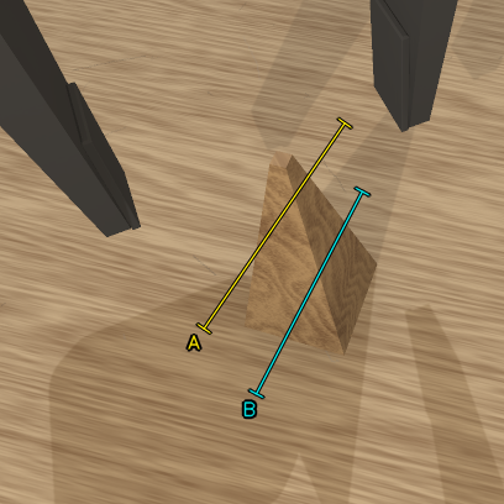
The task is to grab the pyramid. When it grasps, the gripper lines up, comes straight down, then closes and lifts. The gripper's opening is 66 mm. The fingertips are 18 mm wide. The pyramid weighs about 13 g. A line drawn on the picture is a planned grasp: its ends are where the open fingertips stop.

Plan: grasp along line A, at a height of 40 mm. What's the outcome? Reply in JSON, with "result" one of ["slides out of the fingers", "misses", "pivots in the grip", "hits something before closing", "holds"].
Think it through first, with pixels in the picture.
Open fingertips: (204, 328) and (344, 123)
Way in: clear.
The fingers overlap it by 25 mm from their tips.
Width at the pads: 15 mm
Once gripped, the pads press on it about 10° from head-on.
Weight: about 13 g
Center of mass: (305, 263), 1 mm horizontally from the middle of where it's gripped
The pads can hold that.
Answer: {"result": "holds"}
